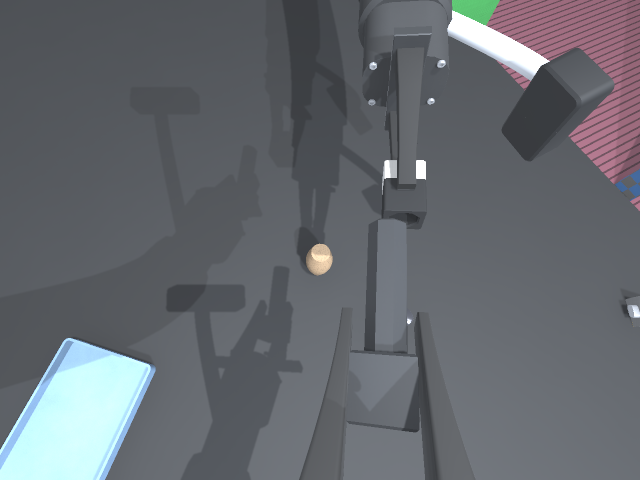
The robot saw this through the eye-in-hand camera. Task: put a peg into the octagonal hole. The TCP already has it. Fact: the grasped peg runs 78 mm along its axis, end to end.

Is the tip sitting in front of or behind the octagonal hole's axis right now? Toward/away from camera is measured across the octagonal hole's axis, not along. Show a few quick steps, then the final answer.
Tip at [387, 224], octagonal hole at [403, 220]
Gap along the axis ≈ 25.4 mm
Pushed straight in, it lands at [388, 175]
Its miss has a component of 44.4 px toward the viewer
Scale that way ≈ 0.95 px/mm
Offset = 44.4 / 0.95 = 46.7 mm
Final answer: In front
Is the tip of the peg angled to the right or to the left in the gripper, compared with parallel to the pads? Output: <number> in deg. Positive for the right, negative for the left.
0
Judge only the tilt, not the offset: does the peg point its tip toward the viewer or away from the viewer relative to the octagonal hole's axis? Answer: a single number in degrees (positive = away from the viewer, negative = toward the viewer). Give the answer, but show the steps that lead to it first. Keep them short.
If it were straight, the peg would be seen about 64° from end-on
It's seen about 67° from end-on
Its back end leans 67 - 64 = 3° away from the viewer, so its tip points toward the viewer
Final answer: -3
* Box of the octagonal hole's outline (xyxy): [388, 213, 418, 226]
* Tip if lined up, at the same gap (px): [403, 261]
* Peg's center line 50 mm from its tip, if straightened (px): [386, 343]
